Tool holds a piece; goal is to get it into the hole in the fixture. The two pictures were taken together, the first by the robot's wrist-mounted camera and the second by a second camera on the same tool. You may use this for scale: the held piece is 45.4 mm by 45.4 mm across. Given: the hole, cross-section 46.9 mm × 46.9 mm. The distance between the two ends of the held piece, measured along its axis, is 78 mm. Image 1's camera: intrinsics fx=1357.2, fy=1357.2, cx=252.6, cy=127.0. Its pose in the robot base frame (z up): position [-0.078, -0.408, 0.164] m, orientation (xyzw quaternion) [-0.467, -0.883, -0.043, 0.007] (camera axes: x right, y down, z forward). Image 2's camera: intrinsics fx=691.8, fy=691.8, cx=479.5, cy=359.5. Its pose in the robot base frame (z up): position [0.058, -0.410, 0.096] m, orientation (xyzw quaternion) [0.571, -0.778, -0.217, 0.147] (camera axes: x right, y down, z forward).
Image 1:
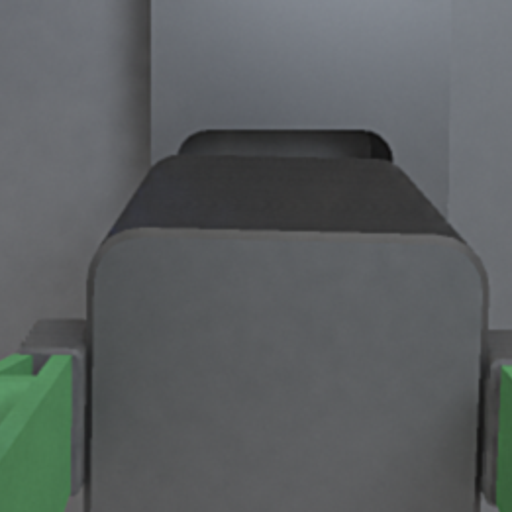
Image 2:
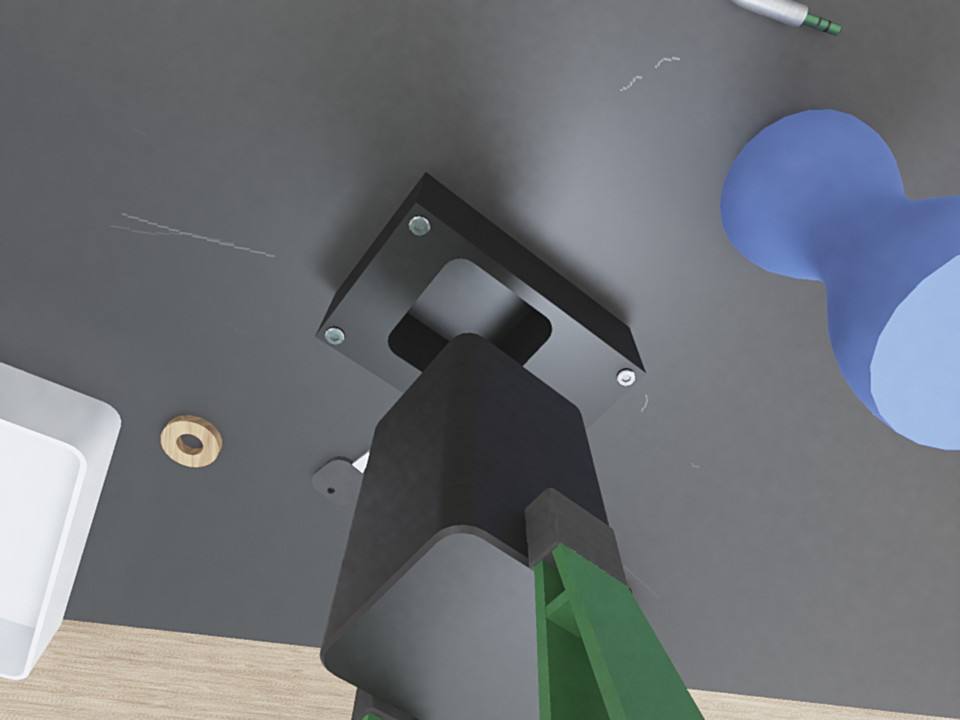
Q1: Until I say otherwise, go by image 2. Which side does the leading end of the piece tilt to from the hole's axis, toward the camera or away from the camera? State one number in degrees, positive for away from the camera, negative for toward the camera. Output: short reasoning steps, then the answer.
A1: If it were straight, the piece would be seen about 36° from end-on
It's seen about 33° from end-on
Its rear end leans 36 - 33 = 3° toward the camera, so its leading end points away from the camera
So: +3
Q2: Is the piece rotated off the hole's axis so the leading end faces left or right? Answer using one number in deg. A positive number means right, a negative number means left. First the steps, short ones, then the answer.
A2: Leading end at [477, 425]
50 mm back along its center line: [477, 547]
If it were straight, that would be at [473, 557]
The difference has a component of 3.6 px right
At about 4.52 px/mm, that's 3.6 / 4.52 = 0.8 mm
Its rear end leans asin(0.8 / 50) = 1° that way, so its leading end points left
So: -1
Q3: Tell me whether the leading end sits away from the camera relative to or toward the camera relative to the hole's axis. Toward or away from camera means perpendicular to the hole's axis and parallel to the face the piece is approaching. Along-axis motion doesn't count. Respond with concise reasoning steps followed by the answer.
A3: Leading end at [477, 425], hole at [469, 336]
Gap along the axis ≈ 61.4 mm
Pushed straight in, it lands at [481, 325]
Its miss has a component of 11.4 px toward the camera
Scale that way ≈ 2.44 px/mm
Offset = 11.4 / 2.44 = 4.7 mm
So: toward
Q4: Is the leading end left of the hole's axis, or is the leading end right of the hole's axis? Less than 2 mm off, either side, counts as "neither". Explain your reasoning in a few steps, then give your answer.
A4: Leading end at [477, 425], hole at [469, 336]
Gap along the axis ≈ 61.4 mm
Pushed straight in, it lands at [481, 325]
Its miss has a component of 11.4 px right
Scale that way ≈ 2.76 px/mm
Offset = 11.4 / 2.76 = 4.1 mm
So: right
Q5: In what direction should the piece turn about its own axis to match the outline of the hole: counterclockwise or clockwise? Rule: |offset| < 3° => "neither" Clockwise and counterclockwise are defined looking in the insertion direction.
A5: neither
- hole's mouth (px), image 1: [284, 238]
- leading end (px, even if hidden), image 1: [275, 288]
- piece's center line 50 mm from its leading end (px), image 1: [280, 366]
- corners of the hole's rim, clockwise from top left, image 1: [175, 129], [393, 129], [391, 344], [176, 346]
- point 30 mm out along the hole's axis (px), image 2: [466, 379]
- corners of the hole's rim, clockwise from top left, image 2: [456, 250], [560, 326], [480, 410], [380, 344]
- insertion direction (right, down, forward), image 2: [0.02, -0.51, 0.86]
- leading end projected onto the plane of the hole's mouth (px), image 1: [256, 234]
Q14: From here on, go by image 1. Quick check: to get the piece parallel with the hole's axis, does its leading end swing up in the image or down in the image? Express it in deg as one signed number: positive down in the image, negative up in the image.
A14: +1
